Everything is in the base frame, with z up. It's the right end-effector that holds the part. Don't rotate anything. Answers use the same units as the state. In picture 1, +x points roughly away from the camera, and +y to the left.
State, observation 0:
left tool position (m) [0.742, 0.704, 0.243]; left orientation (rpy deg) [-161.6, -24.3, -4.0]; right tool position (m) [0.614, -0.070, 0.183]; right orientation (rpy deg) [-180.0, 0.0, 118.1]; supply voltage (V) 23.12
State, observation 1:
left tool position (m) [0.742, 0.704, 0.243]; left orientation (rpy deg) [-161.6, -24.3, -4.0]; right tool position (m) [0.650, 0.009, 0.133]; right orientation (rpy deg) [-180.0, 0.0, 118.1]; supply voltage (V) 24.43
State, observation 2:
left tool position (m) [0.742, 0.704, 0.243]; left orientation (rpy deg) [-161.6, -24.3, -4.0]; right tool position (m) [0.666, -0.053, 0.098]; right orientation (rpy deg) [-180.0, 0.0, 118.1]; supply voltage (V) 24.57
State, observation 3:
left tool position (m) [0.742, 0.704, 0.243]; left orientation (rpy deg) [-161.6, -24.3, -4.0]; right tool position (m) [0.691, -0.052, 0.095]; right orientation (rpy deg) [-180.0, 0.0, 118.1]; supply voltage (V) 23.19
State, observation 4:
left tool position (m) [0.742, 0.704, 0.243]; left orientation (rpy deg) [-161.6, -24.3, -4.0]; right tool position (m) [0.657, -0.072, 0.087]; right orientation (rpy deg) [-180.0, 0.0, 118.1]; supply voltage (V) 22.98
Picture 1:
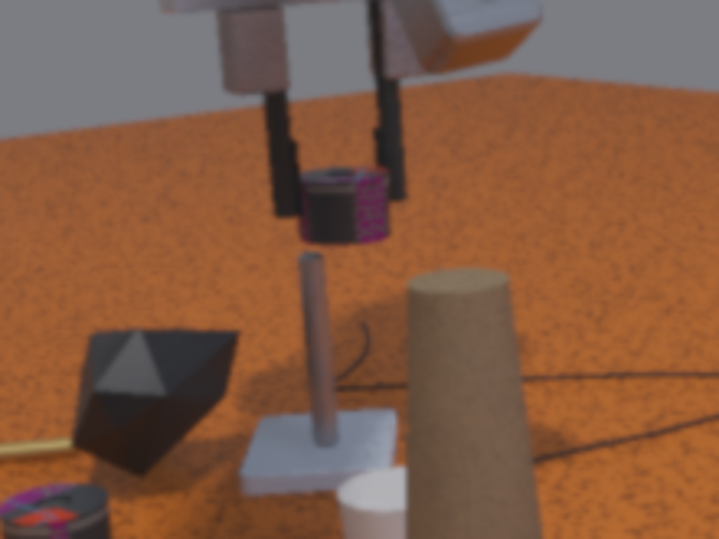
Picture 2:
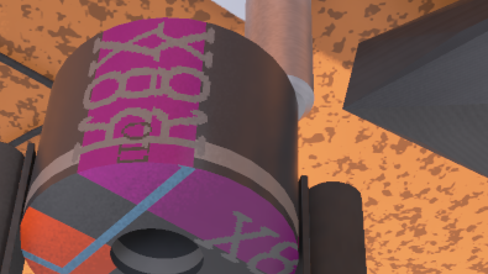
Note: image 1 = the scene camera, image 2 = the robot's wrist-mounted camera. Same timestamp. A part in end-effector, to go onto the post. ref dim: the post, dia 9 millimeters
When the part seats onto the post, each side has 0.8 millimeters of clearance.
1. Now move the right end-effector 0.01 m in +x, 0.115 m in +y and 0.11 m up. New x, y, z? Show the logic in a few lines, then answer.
Now at [0.657, -0.072, 0.087]
Move by [0.010, 0.115, 0.110]
x: 0.657 + 0.010 = 0.667
y: -0.072 + 0.115 = 0.043
z: 0.087 + 0.110 = 0.197
Final answer: [0.667, 0.043, 0.197]
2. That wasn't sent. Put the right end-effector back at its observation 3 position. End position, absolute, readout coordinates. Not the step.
[0.691, -0.052, 0.095]
